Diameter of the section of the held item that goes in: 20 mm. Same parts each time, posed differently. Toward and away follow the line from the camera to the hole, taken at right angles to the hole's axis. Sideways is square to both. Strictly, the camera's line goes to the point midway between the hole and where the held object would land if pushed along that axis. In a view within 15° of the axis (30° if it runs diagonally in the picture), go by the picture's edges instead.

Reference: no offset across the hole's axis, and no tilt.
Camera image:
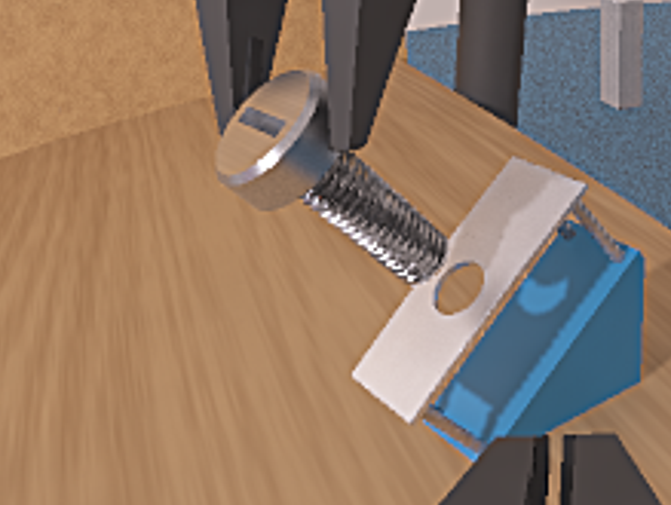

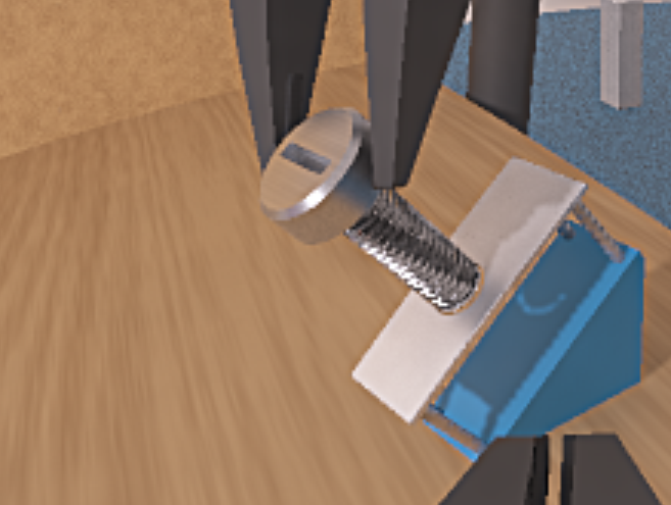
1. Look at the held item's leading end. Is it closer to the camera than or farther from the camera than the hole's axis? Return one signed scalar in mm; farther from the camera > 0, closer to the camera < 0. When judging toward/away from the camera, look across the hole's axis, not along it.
0.0
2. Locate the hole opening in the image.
[458, 287]

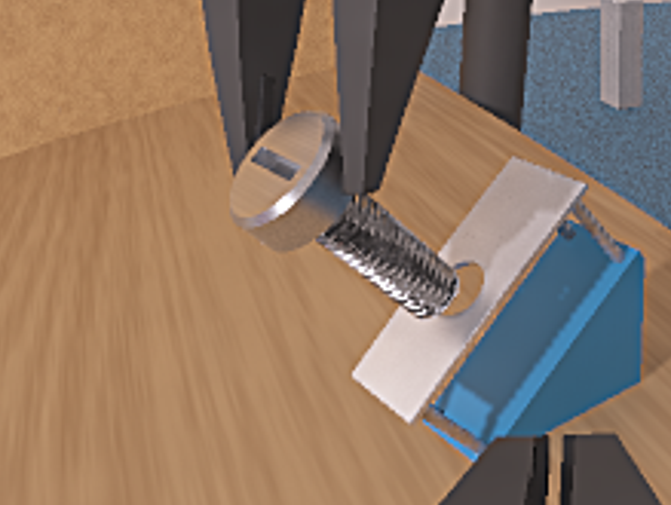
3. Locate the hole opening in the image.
[458, 287]

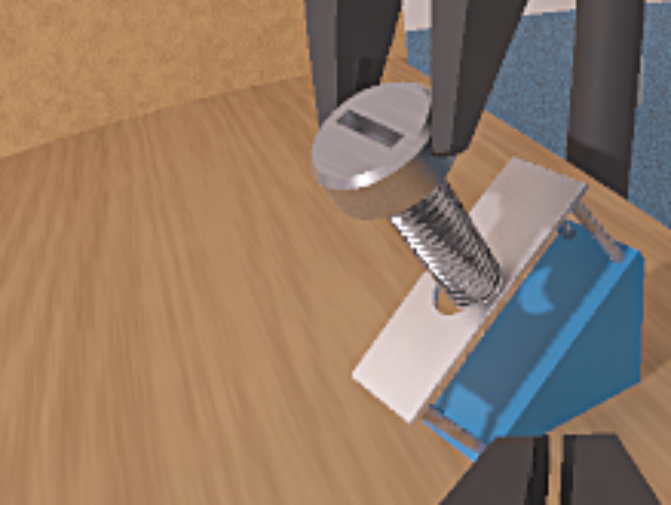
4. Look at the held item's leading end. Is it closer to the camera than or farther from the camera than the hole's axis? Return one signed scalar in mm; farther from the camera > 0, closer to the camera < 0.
-7.4
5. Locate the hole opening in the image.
[458, 287]

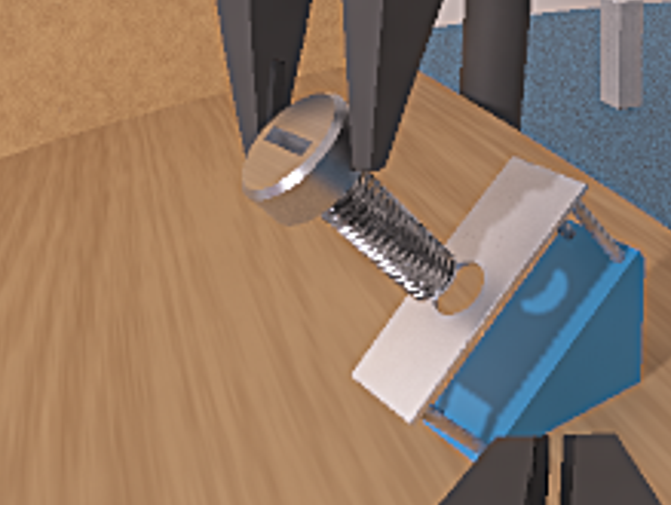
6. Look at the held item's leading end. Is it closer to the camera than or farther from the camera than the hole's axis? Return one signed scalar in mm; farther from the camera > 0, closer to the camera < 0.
7.4
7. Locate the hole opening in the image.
[458, 287]

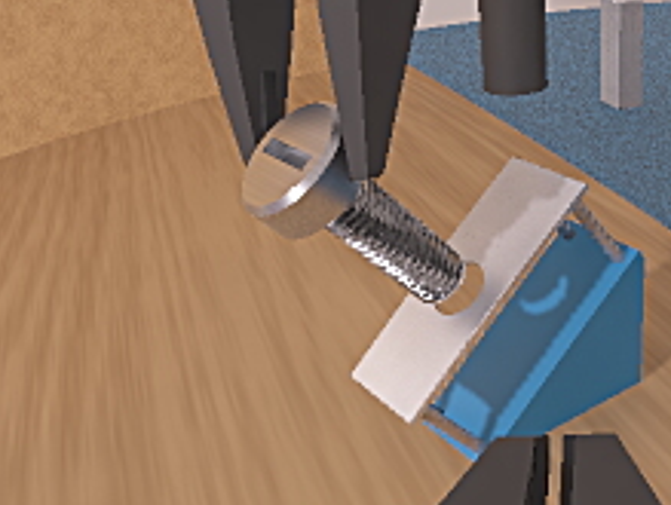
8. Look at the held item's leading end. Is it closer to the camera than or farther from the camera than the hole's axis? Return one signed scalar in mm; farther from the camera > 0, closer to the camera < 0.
3.6
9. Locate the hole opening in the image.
[458, 287]

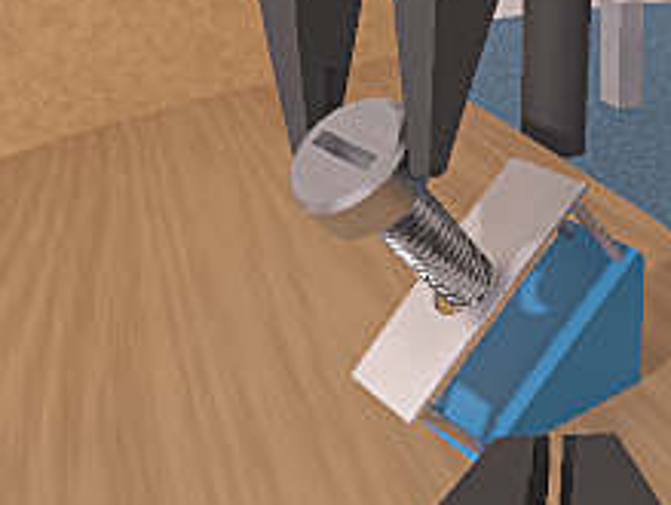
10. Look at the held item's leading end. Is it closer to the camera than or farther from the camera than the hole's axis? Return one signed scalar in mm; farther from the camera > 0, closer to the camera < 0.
-4.3
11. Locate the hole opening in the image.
[458, 287]

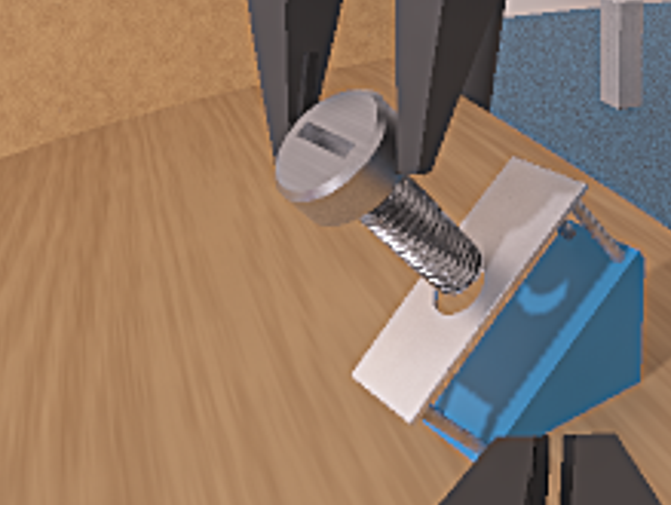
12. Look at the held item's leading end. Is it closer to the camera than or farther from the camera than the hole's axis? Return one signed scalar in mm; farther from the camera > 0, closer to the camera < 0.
3.8
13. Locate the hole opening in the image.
[458, 287]
